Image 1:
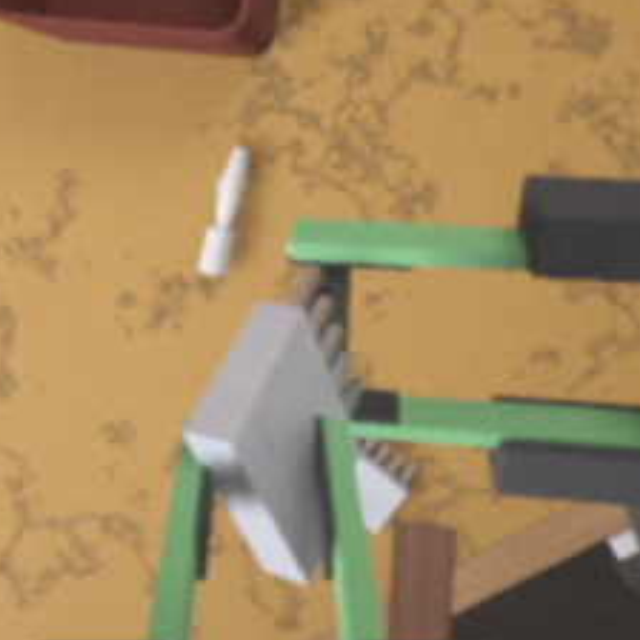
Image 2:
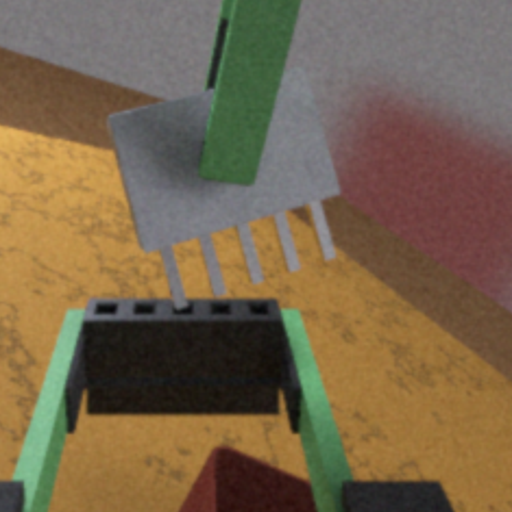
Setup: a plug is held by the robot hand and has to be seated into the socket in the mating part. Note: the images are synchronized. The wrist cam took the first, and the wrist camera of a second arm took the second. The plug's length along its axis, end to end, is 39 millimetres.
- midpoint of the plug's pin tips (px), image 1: (337, 329)
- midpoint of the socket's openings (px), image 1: (322, 360)
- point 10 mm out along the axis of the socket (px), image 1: (316, 392)
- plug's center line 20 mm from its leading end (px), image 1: (297, 414)
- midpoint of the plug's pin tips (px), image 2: (256, 281)
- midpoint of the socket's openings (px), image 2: (183, 308)
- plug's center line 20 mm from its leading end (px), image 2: (230, 185)
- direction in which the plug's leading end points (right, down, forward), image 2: [0.26, 0.96, -0.05]
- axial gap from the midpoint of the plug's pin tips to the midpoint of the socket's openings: 8.0 mm
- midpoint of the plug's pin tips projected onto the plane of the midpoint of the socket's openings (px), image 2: (255, 317)
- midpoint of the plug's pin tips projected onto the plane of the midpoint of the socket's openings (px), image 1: (340, 304)

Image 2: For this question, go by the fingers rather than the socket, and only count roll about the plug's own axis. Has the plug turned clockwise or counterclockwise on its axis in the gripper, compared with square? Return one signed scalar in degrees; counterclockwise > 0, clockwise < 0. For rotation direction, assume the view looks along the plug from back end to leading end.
19.4

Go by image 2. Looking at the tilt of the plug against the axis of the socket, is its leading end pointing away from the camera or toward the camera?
toward

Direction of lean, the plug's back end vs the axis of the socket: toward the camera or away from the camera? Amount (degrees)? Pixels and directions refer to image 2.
14.6 deg away

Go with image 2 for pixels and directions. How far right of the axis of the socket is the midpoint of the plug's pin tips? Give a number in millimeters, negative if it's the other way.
15.0

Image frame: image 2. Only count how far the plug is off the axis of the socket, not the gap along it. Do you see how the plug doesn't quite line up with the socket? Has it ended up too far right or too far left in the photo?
It's ended up too far right.

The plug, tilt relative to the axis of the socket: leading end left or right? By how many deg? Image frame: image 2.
16.2 deg right

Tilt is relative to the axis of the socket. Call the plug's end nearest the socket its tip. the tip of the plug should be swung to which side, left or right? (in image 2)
left

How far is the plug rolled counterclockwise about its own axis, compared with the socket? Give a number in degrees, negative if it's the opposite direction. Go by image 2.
13.4

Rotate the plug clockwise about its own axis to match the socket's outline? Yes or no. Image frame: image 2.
yes

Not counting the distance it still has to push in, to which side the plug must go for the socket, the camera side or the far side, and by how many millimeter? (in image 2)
To the far side, 2.6 mm.

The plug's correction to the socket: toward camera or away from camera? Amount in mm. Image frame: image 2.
Away from camera, 2.6 mm.

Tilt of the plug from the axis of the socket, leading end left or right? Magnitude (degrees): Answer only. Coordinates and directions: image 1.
13.3 deg right

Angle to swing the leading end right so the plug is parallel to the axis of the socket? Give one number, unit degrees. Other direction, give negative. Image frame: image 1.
-13.3
